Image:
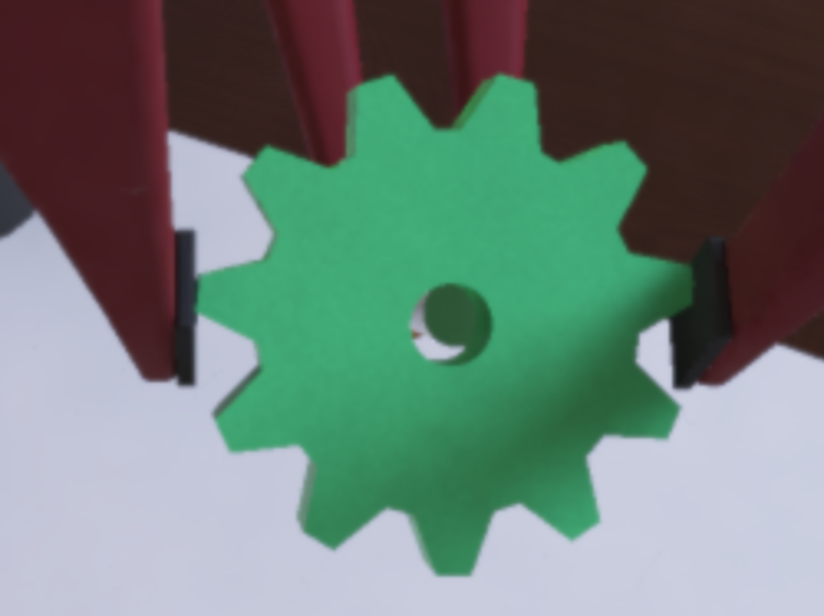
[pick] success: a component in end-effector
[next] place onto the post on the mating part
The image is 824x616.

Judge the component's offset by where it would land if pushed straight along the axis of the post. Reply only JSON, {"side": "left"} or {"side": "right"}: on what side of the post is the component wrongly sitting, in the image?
{"side": "left"}
